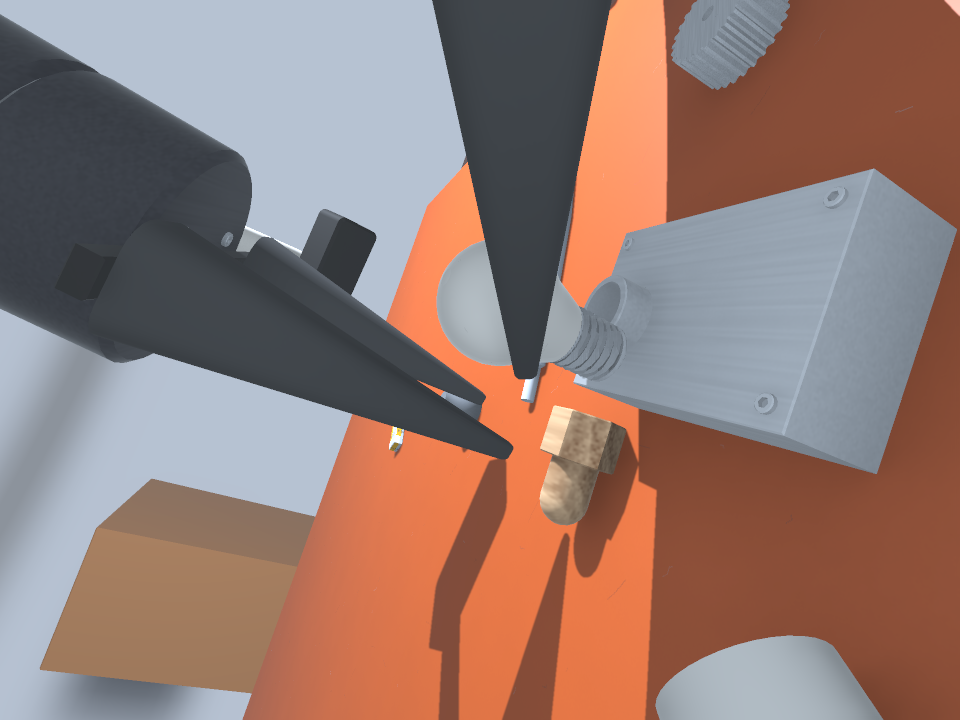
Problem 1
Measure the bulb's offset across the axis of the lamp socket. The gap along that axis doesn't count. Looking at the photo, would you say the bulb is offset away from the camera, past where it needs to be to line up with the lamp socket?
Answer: No
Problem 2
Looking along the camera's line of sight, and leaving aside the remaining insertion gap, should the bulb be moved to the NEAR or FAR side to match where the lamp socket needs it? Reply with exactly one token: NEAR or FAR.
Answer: FAR
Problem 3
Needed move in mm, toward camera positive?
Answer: -20 mm
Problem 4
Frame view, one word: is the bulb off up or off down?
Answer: down
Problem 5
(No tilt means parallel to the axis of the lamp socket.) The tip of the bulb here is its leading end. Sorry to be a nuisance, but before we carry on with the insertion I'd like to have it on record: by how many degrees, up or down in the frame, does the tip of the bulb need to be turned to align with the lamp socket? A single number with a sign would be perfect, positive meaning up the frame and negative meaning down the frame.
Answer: +3°
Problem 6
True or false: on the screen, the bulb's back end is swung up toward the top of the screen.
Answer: True
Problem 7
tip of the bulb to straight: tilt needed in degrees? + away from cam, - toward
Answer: -7°
